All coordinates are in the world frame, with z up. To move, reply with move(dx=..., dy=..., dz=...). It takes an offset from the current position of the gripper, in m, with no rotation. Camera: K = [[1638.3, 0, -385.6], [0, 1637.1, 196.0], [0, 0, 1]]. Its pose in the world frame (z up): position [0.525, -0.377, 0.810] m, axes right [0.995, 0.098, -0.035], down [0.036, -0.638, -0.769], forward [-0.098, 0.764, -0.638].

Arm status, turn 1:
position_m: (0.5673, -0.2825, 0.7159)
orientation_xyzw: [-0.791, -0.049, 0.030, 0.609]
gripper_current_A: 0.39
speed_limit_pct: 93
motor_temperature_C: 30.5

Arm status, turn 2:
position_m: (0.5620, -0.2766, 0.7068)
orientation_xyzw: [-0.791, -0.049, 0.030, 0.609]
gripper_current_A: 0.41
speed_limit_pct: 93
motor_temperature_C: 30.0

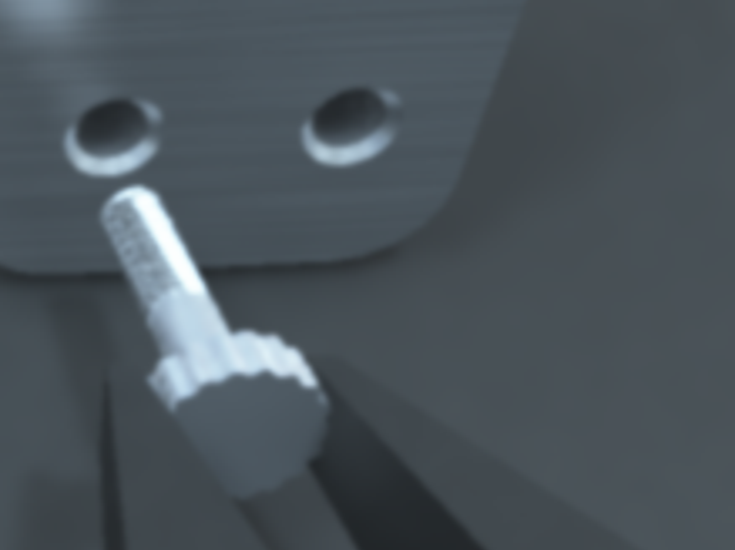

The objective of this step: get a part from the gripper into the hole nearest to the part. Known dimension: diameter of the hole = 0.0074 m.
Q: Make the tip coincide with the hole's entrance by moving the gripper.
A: move(dx=-0.0011, dy=0.0075, dz=0.0035)
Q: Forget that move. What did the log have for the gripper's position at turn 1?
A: (0.5673, -0.2825, 0.7159)
